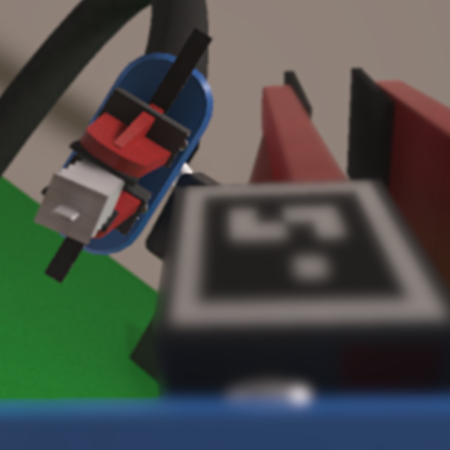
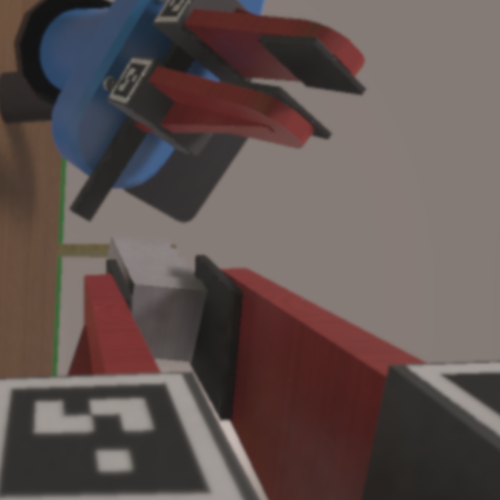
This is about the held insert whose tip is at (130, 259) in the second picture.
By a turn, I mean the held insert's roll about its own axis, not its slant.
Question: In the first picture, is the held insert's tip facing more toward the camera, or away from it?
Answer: Toward

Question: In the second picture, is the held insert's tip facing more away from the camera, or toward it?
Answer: Away

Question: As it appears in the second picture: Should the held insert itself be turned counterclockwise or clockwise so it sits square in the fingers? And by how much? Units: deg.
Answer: Counterclockwise, 9 degrees

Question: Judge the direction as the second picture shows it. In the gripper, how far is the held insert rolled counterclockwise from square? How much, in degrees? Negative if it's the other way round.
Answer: -9
